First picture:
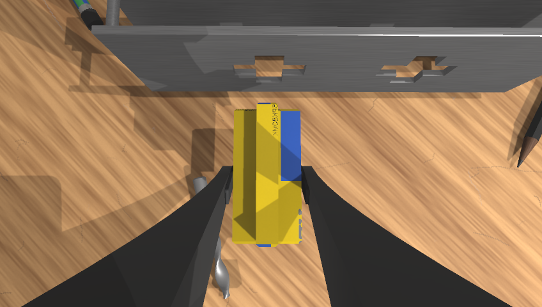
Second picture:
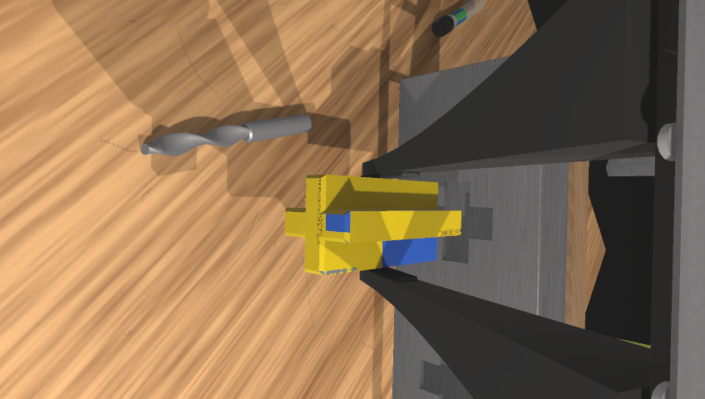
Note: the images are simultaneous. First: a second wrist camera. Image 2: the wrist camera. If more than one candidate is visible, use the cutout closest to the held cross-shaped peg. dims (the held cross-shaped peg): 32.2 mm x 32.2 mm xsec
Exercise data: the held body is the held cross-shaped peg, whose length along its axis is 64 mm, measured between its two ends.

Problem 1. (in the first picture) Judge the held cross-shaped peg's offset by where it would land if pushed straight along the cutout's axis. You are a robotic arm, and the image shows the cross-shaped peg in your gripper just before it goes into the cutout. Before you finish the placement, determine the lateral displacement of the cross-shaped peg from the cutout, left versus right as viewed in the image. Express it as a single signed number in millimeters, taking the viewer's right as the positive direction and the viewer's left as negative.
-1 mm
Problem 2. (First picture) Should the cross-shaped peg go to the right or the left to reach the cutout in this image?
The right
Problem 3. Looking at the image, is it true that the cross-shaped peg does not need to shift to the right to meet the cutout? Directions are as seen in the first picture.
No
